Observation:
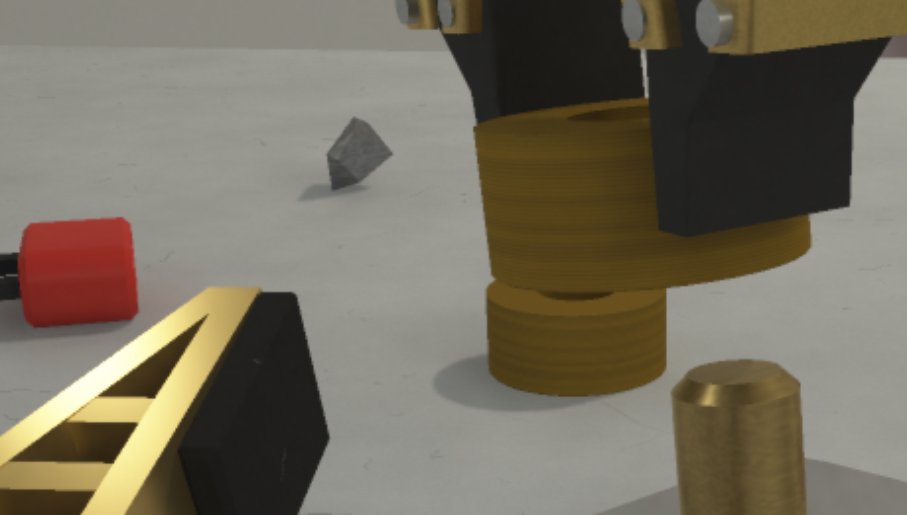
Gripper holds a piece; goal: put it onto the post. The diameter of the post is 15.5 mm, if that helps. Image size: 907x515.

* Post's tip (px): (734, 371)
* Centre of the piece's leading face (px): (652, 258)
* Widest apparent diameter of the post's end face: 96 px
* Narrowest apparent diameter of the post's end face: 24 px
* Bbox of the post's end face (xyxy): [686, 359, 782, 384]
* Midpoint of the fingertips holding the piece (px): (654, 195)
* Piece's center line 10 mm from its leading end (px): (644, 178)
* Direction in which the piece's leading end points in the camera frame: [0.08, 0.96, 0.25]
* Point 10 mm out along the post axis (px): (729, 289)
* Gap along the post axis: 12 mm
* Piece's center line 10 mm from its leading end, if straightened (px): (646, 178)
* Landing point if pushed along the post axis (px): (659, 349)
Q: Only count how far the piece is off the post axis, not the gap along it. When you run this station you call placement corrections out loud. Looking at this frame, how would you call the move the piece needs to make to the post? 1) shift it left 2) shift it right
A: 2
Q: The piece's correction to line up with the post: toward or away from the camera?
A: Toward
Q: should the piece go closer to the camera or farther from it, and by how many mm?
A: closer to the camera, 14 mm
